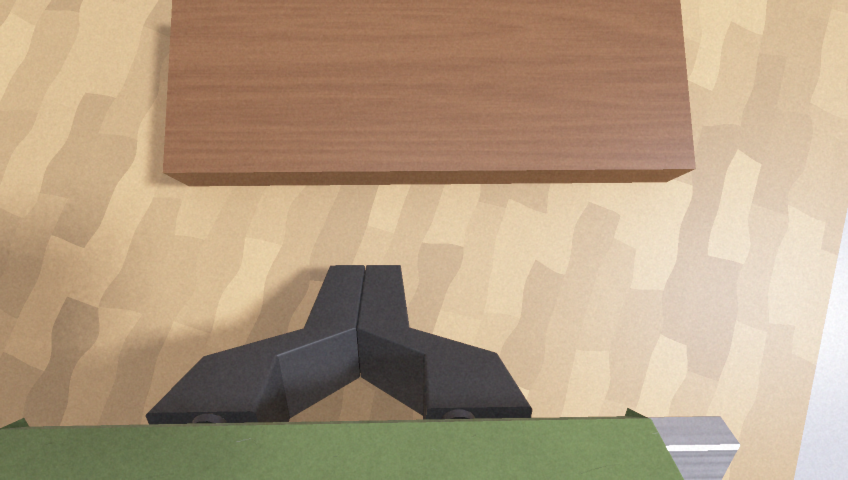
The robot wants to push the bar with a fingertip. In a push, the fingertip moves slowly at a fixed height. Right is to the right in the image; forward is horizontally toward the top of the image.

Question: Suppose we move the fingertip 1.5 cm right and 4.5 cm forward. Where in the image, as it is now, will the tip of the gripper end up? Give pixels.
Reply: (428, 111)

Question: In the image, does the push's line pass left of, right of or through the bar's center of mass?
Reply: Through it

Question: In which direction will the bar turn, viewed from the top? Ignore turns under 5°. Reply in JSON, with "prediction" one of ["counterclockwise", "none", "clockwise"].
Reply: {"prediction": "none"}

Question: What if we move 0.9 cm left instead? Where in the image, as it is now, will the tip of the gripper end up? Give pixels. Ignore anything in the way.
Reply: (331, 288)

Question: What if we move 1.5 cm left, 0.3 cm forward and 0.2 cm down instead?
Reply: (305, 278)

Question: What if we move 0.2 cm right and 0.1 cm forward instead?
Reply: (376, 285)
